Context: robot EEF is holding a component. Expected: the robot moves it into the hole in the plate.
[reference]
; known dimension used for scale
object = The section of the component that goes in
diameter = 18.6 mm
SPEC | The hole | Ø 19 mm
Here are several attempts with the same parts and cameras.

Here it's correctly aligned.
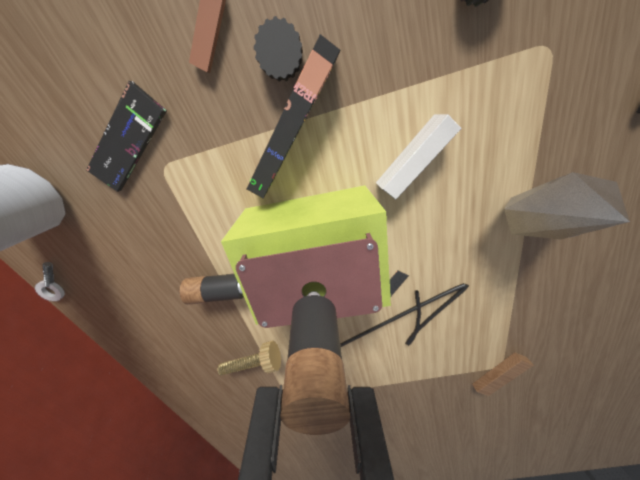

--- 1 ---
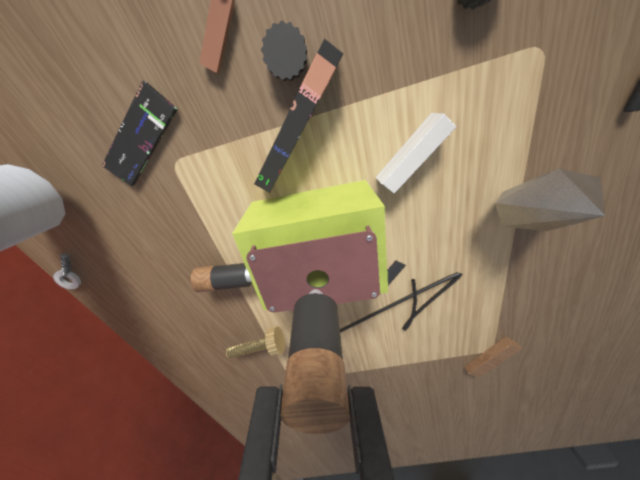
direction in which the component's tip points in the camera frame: [0.03, -0.50, 0.86]

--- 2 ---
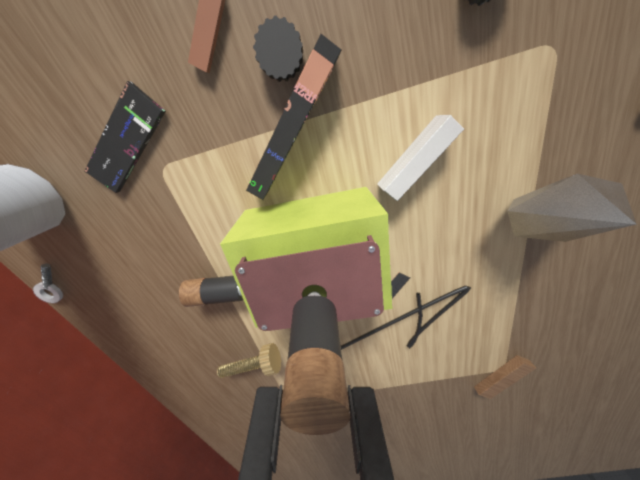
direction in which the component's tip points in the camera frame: [0.01, -0.47, 0.88]

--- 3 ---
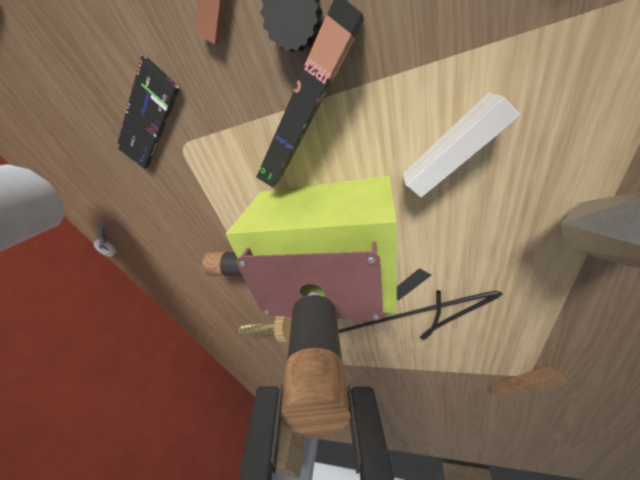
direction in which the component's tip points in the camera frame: [0.01, -0.47, 0.88]

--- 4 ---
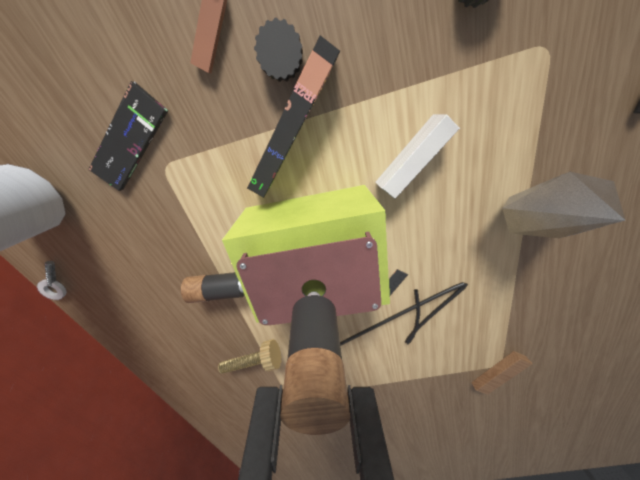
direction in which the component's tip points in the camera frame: [0.01, -0.47, 0.88]

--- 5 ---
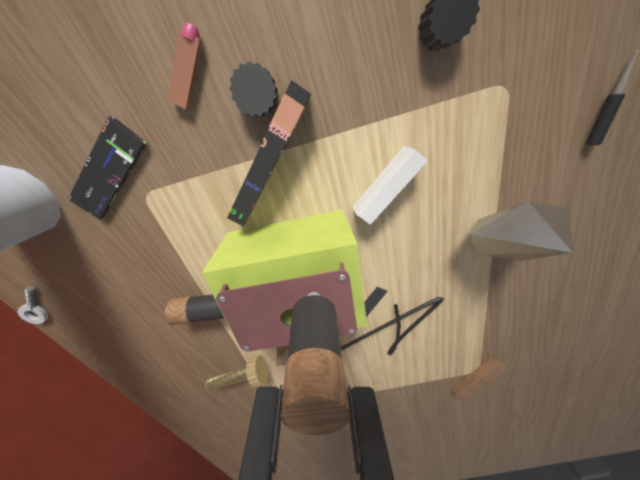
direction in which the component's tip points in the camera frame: [0.01, -0.47, 0.88]

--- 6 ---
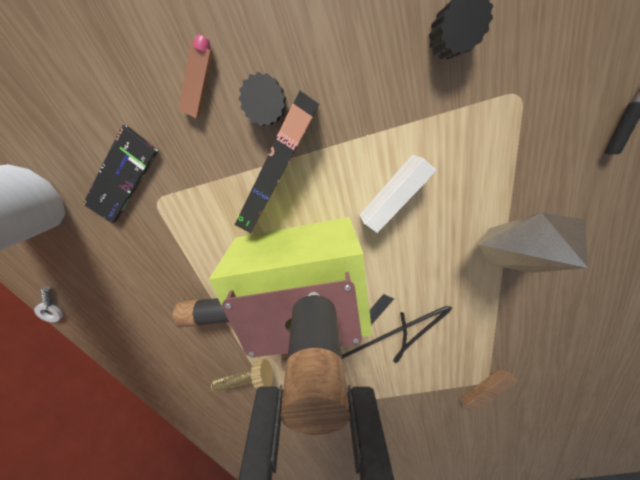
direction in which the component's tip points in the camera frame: [0.01, -0.47, 0.88]

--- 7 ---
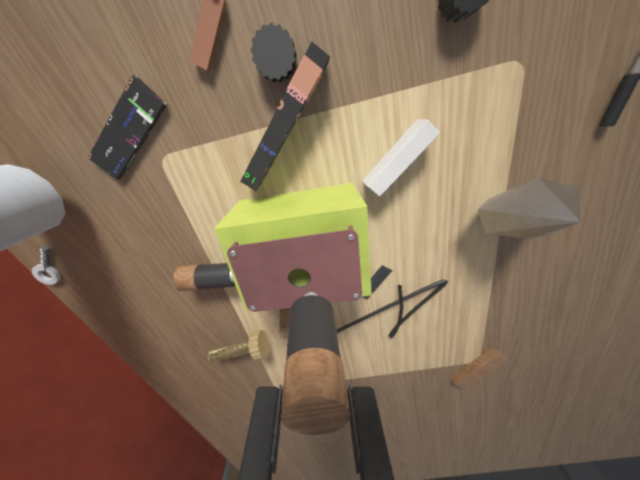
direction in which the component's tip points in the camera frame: [-0.02, -0.47, 0.88]
